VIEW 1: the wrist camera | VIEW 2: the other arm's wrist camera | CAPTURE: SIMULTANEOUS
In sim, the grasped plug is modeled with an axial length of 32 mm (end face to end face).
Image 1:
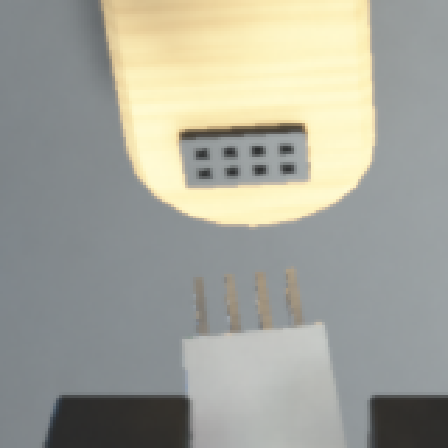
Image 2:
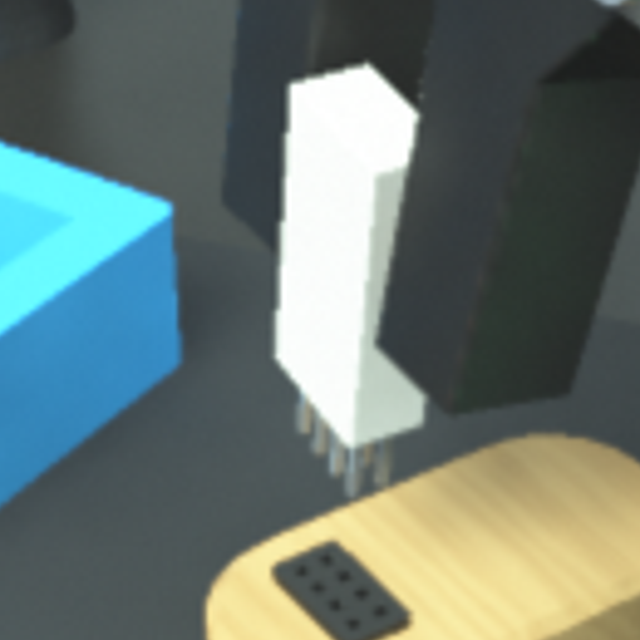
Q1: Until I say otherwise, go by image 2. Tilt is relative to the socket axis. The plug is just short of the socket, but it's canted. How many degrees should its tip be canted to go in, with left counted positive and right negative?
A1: -4°

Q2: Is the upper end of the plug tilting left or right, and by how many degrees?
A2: Right, 4 degrees

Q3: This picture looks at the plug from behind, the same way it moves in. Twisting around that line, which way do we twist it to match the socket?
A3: Counterclockwise.

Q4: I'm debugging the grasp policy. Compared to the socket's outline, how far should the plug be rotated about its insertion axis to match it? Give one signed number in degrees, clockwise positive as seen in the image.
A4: -4°

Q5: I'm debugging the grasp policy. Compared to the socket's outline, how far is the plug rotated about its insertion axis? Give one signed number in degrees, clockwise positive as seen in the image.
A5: 4°

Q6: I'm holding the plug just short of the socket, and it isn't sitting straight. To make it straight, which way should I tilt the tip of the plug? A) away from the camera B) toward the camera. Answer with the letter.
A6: B

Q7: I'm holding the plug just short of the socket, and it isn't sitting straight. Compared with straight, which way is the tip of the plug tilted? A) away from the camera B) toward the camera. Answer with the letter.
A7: A
